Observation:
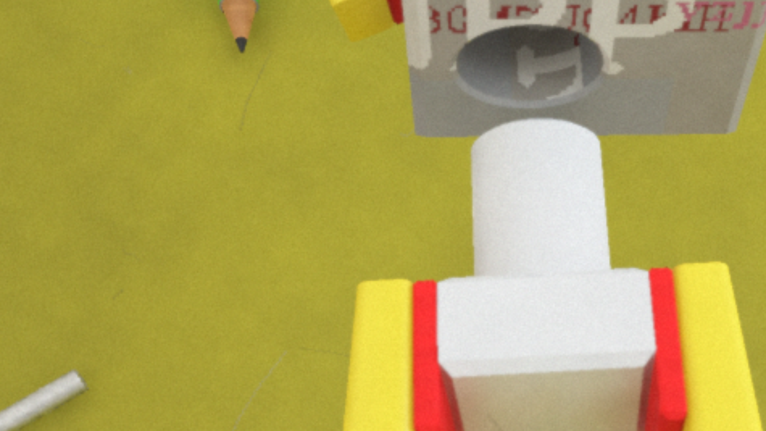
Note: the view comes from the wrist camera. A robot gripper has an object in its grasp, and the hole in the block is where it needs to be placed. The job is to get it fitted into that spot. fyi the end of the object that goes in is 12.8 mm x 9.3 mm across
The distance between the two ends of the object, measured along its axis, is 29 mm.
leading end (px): [535, 142]
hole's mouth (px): [530, 68]
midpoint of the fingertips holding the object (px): [545, 319]
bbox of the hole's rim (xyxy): [456, 28, 603, 104]
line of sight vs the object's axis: 52.9°
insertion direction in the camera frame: [-0.05, -0.91, 0.41]
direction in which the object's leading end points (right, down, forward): [-0.05, -0.91, 0.41]
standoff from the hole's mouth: 5.9 mm
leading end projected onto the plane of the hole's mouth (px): [532, 94]
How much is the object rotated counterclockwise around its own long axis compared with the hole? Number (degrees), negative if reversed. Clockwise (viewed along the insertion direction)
3.9
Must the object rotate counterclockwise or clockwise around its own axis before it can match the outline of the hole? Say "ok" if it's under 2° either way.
clockwise
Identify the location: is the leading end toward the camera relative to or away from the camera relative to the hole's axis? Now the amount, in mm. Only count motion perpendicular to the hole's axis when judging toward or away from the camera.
away, 4.0 mm
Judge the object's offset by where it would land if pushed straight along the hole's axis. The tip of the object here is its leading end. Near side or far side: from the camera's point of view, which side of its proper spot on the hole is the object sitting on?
Far side
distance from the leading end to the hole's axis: 4.0 mm
